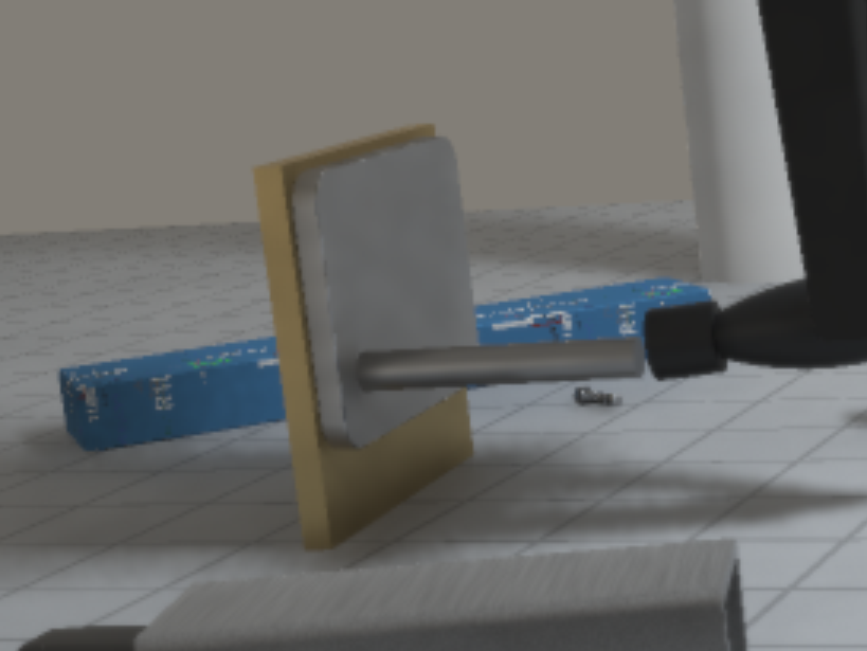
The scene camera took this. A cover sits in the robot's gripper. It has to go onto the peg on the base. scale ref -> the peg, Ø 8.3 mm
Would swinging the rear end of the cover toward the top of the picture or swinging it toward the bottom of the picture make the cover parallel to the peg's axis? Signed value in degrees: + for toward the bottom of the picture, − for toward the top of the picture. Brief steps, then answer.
Leading end at (652, 345)
30 mm back along its center line: (798, 325)
If it were straight, that would be at (797, 337)
The difference has a component of 12.3 px toward the top of the picture
At about 5.0 px/mm, that's 12.3 / 5.0 = 2.5 mm
Its rear end leans asin(2.5 / 30) = 5° that way, so its leading end points toward the bottom of the picture
Answer: 5

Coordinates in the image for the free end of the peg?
(639, 357)

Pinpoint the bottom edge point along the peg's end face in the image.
(640, 377)

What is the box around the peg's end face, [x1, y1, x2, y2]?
[632, 336, 645, 377]

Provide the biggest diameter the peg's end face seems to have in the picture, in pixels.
41 px

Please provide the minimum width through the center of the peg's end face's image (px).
12 px

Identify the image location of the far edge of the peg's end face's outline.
(645, 356)

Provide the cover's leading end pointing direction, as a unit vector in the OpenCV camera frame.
[-0.98, 0.13, 0.12]

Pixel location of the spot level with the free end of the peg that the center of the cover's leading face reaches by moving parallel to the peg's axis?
(638, 345)
